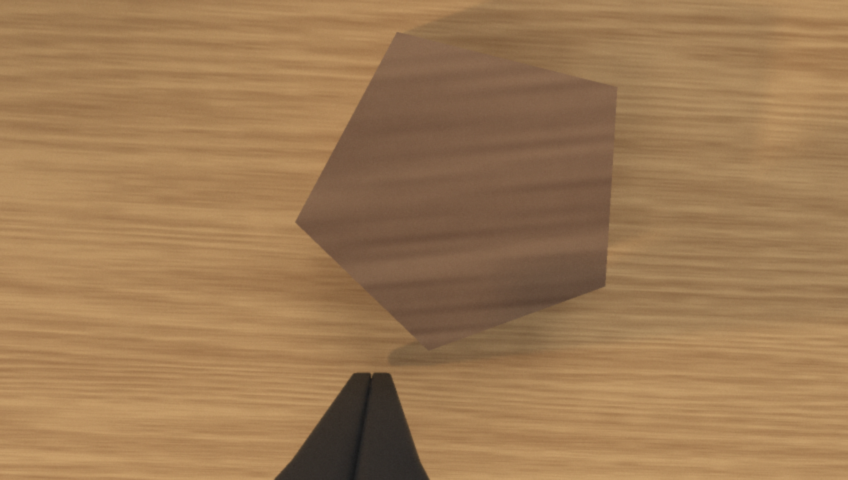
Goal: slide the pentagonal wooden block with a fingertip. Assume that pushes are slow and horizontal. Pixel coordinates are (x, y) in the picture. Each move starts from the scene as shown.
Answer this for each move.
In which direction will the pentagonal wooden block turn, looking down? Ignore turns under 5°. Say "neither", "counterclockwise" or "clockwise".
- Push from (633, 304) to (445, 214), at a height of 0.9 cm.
clockwise
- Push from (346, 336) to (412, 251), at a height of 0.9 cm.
neither
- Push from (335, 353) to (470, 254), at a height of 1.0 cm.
counterclockwise
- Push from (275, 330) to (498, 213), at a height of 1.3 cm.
counterclockwise
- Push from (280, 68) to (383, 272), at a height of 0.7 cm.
counterclockwise
